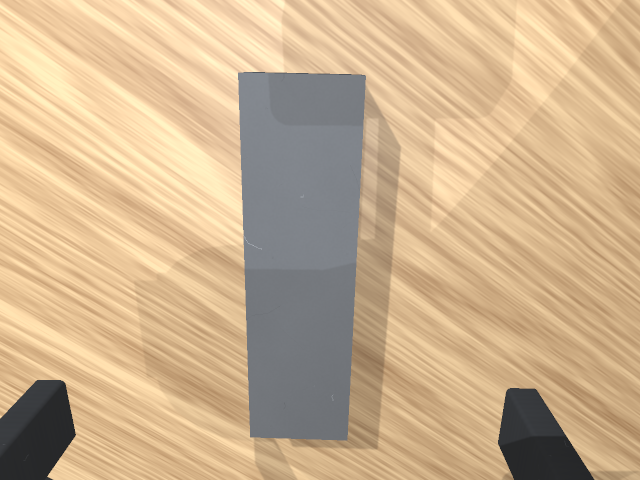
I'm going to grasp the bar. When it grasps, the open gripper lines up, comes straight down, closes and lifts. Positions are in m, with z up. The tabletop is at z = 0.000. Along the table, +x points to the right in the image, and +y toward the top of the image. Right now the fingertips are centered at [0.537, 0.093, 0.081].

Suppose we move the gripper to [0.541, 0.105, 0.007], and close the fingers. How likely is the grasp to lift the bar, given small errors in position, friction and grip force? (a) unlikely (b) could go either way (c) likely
c

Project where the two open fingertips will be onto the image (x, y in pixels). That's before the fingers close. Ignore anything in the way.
[175, 250] and [449, 254]

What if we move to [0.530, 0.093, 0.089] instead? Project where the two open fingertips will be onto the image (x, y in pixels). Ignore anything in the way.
[20, 432] and [480, 441]

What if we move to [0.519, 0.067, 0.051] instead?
[79, 411] and [402, 417]
